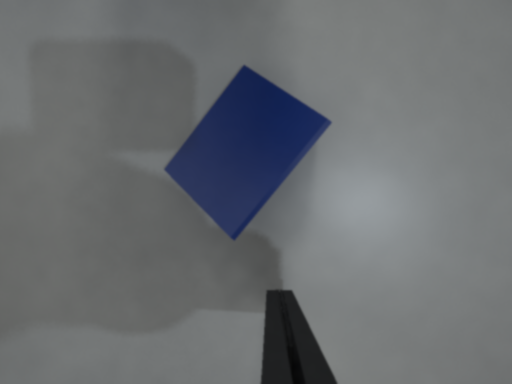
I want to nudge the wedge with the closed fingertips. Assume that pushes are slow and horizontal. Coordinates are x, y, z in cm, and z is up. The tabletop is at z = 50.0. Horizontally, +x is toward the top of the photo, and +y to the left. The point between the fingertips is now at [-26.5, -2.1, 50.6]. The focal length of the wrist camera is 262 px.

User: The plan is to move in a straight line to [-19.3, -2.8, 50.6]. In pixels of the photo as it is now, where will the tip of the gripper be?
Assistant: [297, 140]

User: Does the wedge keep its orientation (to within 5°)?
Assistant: No.

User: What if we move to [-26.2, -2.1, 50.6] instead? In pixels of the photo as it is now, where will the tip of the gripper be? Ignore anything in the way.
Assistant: [278, 299]
